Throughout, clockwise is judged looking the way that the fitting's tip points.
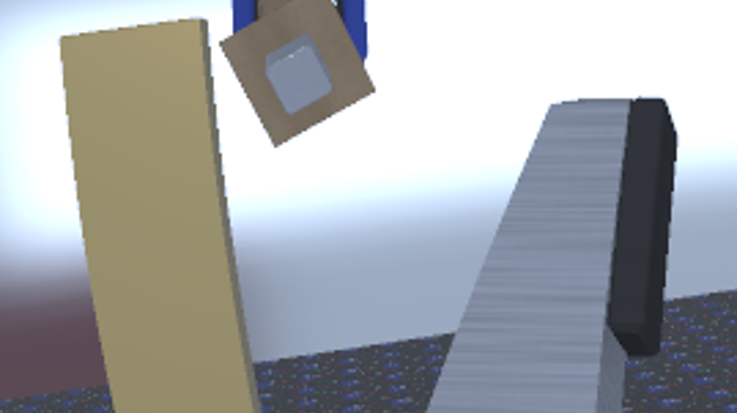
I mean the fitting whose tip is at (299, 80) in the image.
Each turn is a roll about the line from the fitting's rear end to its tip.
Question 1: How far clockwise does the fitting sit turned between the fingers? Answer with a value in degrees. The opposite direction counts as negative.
24
